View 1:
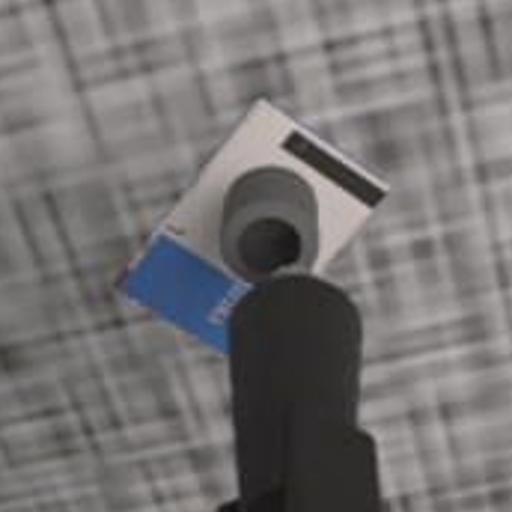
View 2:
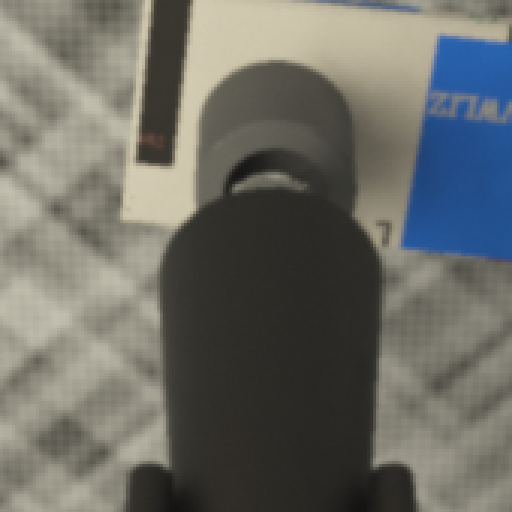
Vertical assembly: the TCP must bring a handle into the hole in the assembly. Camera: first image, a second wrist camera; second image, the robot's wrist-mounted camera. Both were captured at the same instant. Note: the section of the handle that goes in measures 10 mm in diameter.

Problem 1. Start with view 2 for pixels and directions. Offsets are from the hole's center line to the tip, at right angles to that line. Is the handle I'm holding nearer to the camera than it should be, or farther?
It's nearer than it should be.

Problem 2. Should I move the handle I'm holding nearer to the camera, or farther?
I should move it farther.

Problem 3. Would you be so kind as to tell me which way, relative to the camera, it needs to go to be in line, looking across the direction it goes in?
Away from the camera
